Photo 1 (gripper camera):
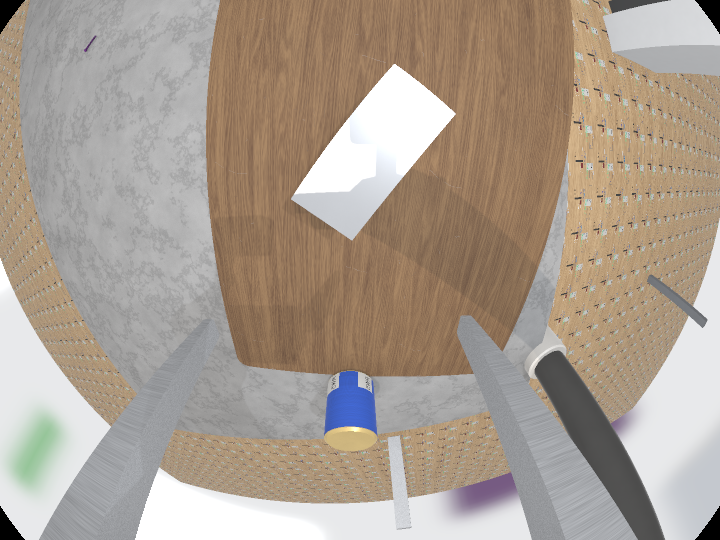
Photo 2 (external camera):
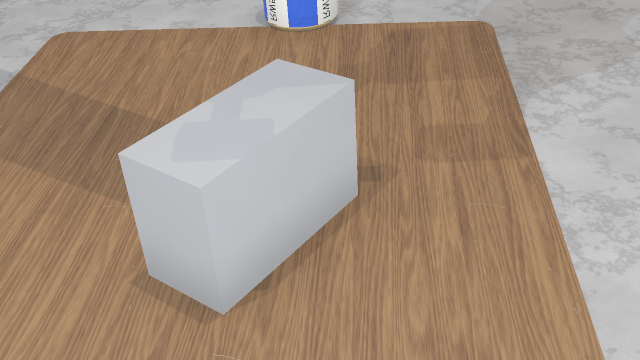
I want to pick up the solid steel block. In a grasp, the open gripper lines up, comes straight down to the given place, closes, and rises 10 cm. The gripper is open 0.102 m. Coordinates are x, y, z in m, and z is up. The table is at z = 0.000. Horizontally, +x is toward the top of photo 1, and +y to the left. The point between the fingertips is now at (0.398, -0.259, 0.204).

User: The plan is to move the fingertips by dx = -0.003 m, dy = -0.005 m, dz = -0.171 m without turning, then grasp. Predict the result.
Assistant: It slips out of the fingers as they lift.

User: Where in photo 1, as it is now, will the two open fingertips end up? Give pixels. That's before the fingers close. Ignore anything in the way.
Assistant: (298, 218) and (402, 216)
